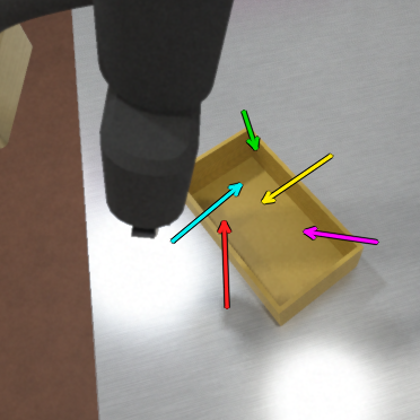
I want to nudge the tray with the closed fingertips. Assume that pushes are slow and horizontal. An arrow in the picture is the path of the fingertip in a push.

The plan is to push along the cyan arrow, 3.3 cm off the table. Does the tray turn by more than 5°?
Yes
